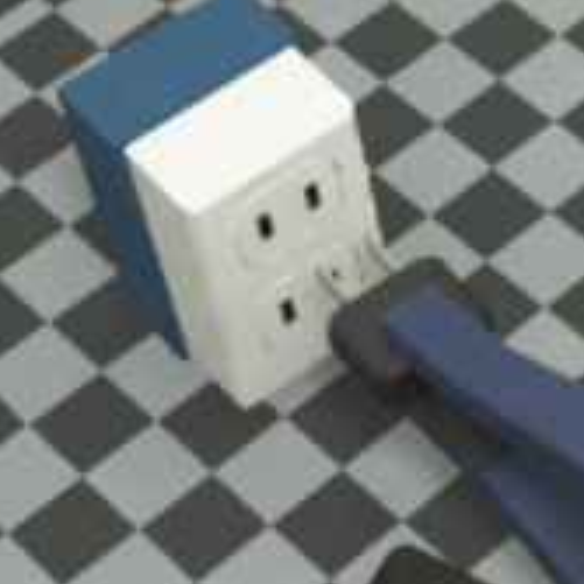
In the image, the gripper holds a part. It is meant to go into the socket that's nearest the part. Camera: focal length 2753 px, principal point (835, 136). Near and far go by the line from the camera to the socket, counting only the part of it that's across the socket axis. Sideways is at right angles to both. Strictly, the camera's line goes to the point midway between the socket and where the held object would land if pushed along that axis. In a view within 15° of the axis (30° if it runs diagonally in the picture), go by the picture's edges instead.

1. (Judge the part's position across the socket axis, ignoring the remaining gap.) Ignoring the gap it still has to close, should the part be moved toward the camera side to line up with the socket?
Yes
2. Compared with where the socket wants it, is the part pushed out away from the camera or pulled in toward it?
Pushed out
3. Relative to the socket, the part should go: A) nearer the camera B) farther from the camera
A
